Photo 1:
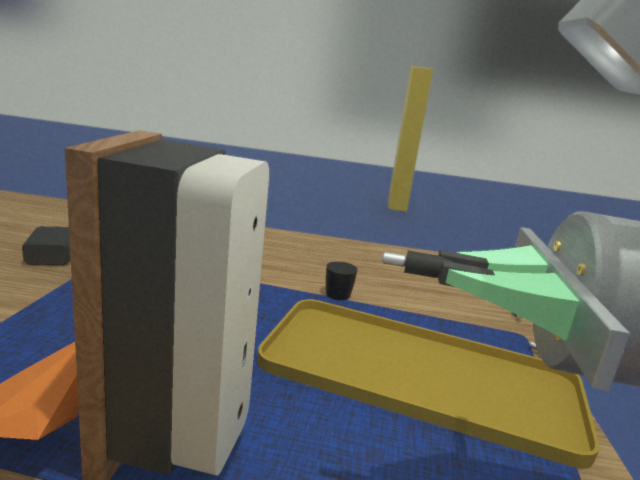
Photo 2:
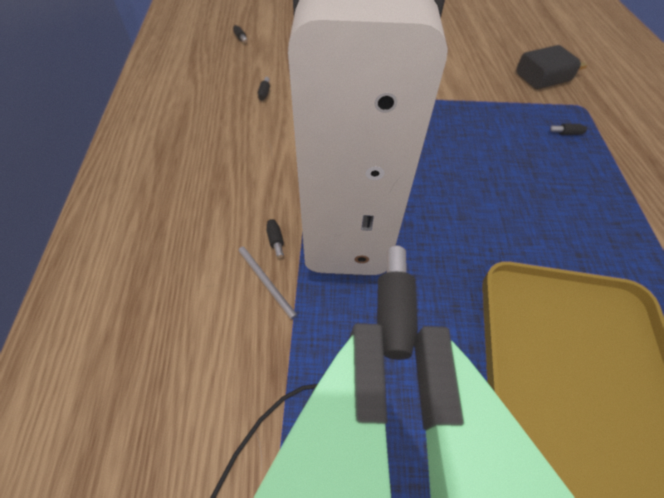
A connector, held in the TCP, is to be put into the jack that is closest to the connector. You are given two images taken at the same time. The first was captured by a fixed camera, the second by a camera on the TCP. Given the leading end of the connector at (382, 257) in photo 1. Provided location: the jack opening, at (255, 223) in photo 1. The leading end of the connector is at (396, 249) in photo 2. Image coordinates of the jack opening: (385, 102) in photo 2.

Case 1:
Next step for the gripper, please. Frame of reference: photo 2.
Swing the connector's tail end 2° right and 2° away from the camera, pivoting on its tip. Shift the connector 6.3 mm toward the camera. Then slide it straight in.
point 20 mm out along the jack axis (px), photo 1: (295, 230)
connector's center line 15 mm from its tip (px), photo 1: (414, 262)
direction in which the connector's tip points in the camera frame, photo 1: [-0.97, -0.16, 0.19]
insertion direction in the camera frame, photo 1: [-0.97, -0.18, 0.14]
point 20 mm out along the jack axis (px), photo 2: (387, 138)
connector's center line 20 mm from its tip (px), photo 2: (397, 310)
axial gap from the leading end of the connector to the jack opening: 62.2 mm
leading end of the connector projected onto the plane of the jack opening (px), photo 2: (387, 116)
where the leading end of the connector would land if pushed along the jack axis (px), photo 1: (255, 234)
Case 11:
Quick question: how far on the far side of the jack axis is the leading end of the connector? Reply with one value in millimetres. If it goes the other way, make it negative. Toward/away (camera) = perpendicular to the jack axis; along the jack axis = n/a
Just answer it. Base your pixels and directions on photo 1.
3.7
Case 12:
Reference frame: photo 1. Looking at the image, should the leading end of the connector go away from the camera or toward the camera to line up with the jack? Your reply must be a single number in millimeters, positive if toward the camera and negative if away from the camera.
3.7
